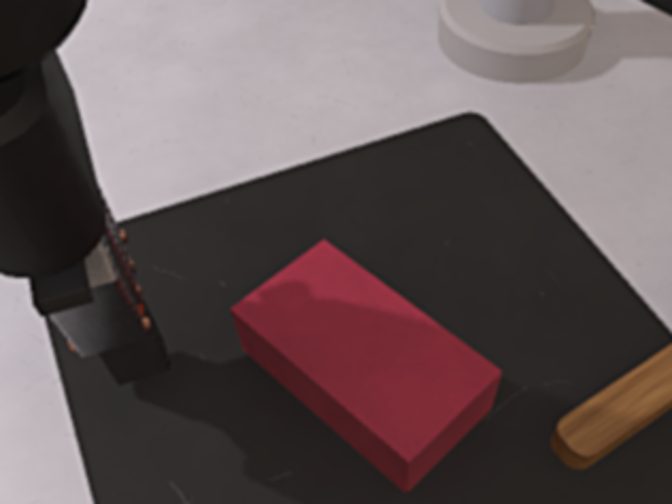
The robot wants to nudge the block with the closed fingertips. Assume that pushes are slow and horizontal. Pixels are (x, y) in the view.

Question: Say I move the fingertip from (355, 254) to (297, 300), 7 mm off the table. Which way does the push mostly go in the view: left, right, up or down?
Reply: left

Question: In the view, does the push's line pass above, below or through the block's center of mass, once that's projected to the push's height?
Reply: Above it

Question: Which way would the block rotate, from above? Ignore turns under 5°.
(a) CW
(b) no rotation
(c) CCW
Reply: c
